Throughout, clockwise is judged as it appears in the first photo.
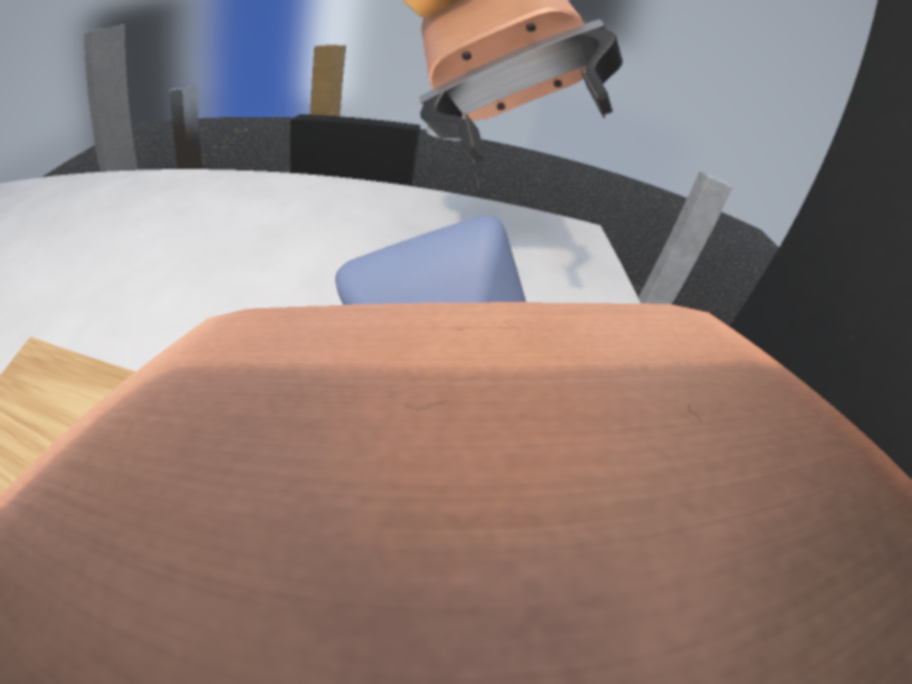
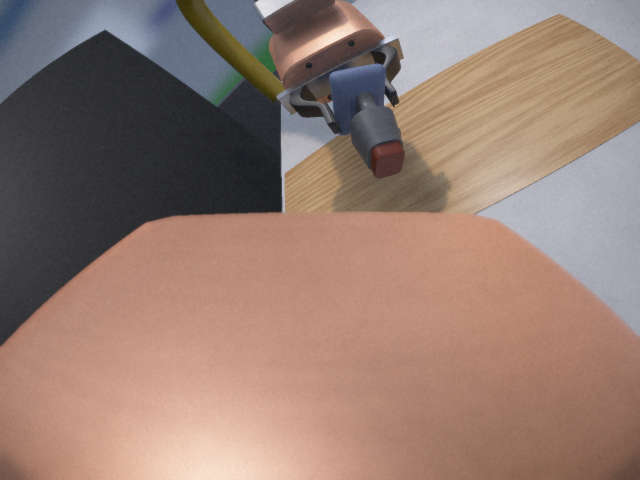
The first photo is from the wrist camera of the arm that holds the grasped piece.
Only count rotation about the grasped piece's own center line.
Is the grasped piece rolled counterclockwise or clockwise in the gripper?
Counterclockwise

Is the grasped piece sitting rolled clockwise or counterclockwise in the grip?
Counterclockwise
